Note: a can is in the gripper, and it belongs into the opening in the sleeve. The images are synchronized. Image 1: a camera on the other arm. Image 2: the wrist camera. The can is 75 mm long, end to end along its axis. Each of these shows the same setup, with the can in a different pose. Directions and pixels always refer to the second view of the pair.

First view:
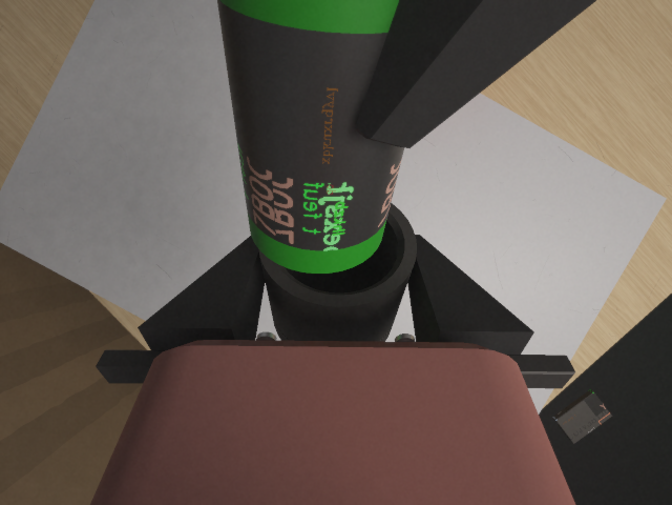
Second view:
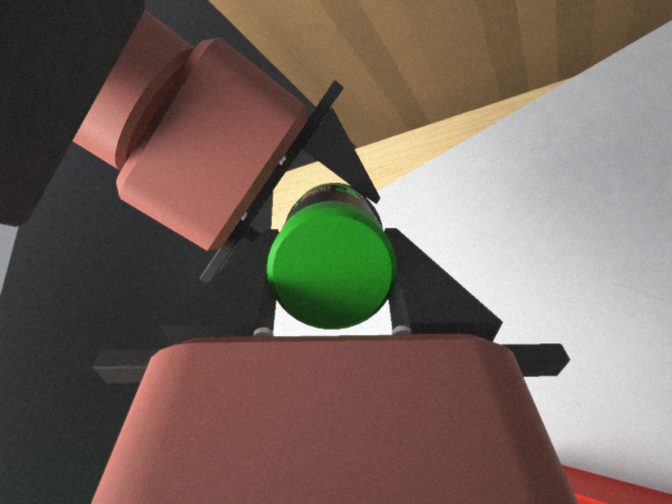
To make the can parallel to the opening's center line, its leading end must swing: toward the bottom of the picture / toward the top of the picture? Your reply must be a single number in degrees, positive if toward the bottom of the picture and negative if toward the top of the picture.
3.9
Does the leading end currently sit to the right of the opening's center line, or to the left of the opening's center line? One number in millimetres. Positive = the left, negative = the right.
0.6
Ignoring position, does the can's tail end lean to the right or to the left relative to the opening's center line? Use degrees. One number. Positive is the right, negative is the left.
1.7
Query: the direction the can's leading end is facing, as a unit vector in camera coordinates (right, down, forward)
[-0.01, -0.29, 0.96]

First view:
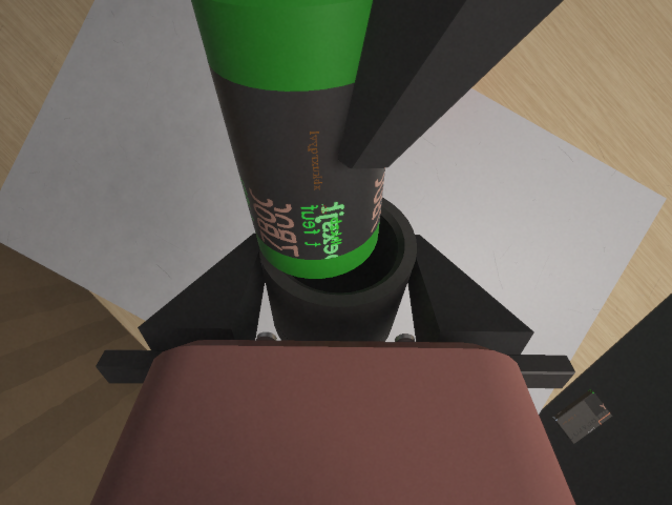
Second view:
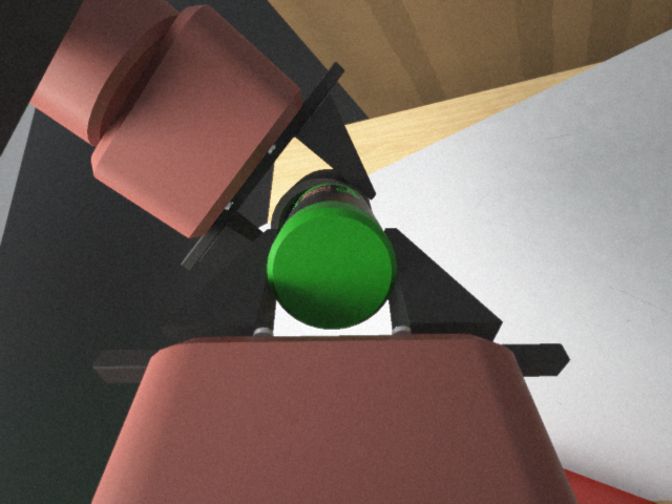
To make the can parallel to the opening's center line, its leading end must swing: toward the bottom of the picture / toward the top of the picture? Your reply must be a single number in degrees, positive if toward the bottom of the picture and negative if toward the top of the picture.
-1.6
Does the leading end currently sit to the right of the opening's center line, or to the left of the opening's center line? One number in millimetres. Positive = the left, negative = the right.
-4.7
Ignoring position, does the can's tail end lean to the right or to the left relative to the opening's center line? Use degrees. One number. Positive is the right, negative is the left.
3.1
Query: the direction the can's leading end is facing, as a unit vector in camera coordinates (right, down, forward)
[-0.01, -0.29, 0.96]
